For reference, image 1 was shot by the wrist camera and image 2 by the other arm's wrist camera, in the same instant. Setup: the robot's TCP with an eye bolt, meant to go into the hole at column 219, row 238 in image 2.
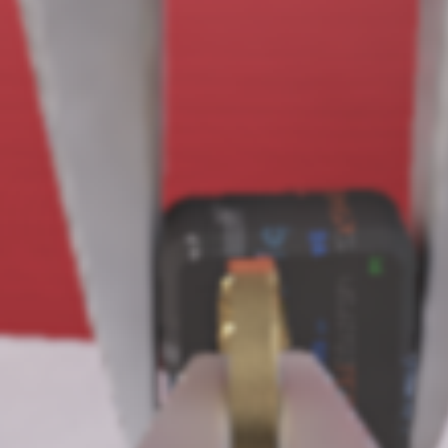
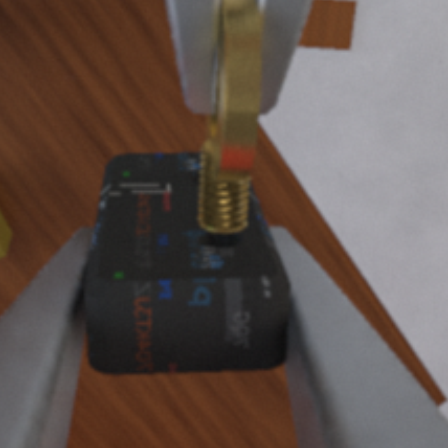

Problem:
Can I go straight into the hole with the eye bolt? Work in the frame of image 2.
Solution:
No. Tilt the eye bolt's rear end 2° left, pivoting on its tip. Move the eye bolt 14.5 mm to the far side. Then push it straight in.
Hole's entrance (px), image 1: (242, 359)
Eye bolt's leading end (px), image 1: (252, 295)
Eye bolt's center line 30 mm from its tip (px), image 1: (254, 424)
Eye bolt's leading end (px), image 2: (222, 223)
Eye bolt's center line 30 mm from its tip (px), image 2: (233, 38)
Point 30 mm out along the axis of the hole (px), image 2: (221, 78)
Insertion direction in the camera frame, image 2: [0.00, 0.96, 0.28]
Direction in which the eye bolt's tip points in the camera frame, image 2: [-0.04, 0.96, 0.29]
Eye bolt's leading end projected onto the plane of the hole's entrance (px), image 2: (221, 275)
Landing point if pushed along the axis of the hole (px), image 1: (248, 263)
